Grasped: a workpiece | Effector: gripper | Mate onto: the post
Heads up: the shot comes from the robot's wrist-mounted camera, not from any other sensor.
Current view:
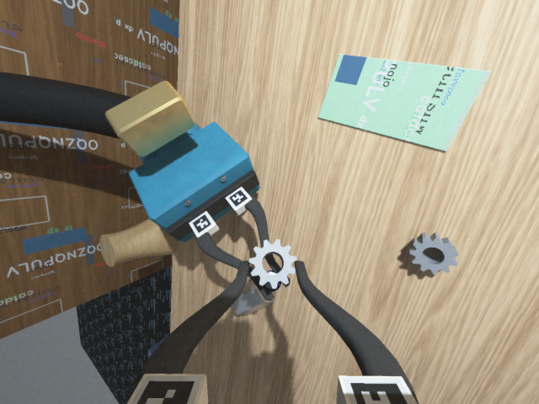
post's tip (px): (271, 280)
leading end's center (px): (272, 263)
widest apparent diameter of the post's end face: 16 px
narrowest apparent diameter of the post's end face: 15 px
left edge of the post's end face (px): (263, 280)
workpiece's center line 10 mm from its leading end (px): (272, 263)

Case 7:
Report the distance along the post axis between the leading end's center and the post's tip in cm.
Can't tell exactly from nearly end-on: roughly 0.00 to 0.60 cm. A side view would help.
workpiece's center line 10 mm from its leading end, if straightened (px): (272, 262)
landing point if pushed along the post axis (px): (272, 264)

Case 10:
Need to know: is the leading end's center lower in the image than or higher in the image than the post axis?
higher
